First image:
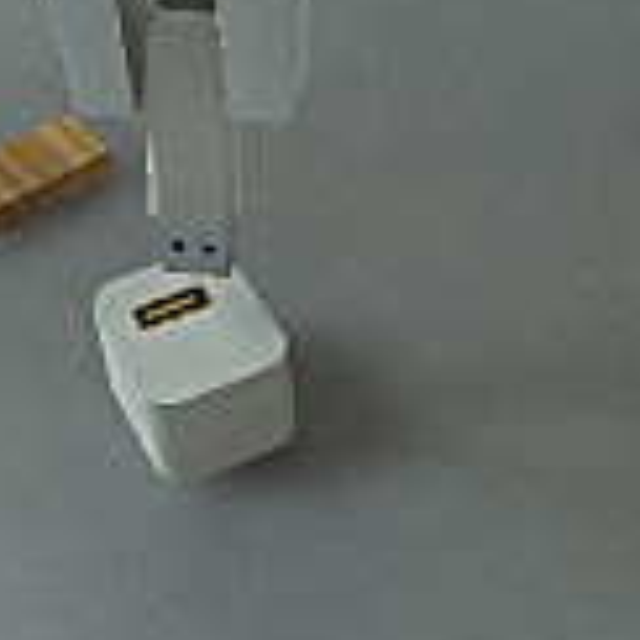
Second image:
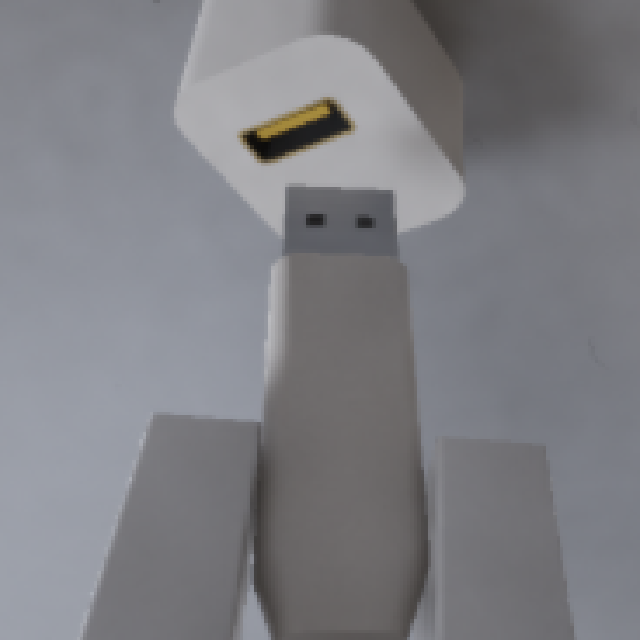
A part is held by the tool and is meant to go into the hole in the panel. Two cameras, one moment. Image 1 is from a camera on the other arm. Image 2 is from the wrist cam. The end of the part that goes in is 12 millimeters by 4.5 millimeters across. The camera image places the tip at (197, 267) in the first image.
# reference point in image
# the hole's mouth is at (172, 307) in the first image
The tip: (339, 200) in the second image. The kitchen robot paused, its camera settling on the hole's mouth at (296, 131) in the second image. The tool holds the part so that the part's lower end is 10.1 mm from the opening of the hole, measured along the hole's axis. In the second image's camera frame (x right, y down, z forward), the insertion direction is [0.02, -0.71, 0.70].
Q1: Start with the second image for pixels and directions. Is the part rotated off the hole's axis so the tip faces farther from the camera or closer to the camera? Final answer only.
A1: Farther

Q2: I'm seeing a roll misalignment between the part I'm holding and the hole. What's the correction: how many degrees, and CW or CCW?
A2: 35.0° CCW

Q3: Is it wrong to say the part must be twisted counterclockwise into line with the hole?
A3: No

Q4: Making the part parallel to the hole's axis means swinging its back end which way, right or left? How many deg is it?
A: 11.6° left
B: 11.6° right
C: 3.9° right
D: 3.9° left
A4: D

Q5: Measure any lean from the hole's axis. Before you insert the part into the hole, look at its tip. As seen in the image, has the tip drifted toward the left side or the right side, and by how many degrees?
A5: The left side, 3.9 degrees
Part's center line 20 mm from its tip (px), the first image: (193, 168)
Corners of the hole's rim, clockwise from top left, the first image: (132, 310), (200, 285), (211, 303), (143, 329)
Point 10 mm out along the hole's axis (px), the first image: (164, 264)
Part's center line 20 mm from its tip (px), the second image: (339, 339)
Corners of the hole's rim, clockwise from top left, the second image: (239, 135), (330, 98), (354, 128), (264, 162)
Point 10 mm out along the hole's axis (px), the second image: (287, 193)
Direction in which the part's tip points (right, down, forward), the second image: [-0.06, -0.66, 0.75]
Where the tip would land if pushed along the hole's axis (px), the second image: (345, 139)
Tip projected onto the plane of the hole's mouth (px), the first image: (204, 310)

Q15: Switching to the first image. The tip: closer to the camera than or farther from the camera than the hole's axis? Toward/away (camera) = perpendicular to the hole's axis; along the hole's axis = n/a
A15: Closer

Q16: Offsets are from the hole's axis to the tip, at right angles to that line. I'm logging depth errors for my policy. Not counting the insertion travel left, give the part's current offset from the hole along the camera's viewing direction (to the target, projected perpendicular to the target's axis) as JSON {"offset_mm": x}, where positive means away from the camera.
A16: {"offset_mm": -2}
